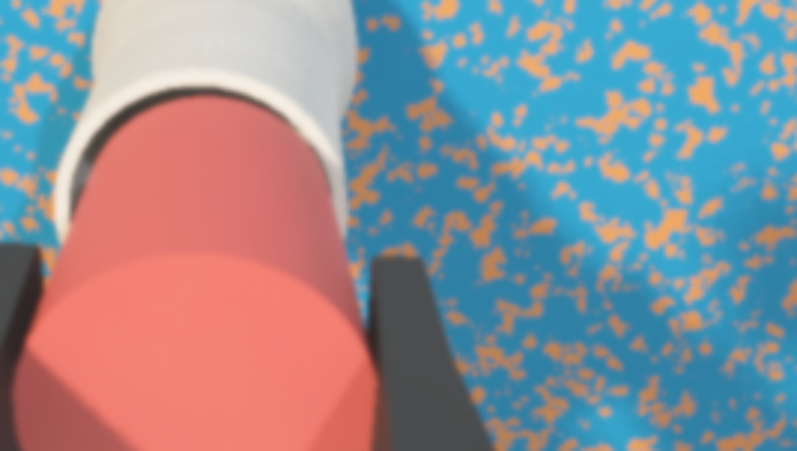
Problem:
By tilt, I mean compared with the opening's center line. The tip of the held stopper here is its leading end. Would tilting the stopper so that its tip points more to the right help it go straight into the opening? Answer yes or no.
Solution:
yes
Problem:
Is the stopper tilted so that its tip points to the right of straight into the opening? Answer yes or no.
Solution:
no
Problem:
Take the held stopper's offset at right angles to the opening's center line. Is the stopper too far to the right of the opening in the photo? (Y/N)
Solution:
Y
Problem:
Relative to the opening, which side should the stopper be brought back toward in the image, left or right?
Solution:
Left
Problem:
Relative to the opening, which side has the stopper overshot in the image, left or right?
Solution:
Right
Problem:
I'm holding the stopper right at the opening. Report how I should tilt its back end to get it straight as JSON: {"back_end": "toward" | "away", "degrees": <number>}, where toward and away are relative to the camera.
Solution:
{"back_end": "toward", "degrees": 4}
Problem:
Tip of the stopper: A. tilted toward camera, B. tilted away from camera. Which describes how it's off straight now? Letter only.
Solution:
A
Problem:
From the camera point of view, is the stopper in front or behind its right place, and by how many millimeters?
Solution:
In front, 1.1 mm
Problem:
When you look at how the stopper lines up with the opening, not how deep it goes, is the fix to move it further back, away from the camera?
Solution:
Yes
